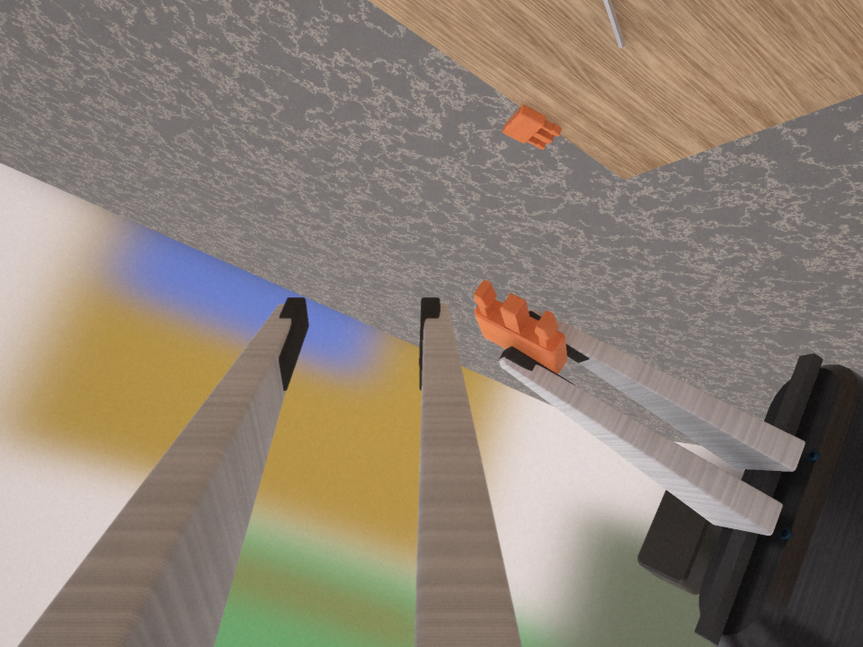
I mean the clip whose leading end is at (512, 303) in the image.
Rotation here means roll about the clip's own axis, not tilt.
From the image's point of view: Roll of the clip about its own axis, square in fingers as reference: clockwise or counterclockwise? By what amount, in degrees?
5.5° clockwise
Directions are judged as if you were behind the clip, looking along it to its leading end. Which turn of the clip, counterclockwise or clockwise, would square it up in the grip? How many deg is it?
5.5° clockwise
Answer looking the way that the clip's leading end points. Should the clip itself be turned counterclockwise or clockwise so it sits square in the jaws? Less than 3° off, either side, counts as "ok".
clockwise
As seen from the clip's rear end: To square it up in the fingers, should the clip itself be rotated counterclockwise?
no
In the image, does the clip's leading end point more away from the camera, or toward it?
toward
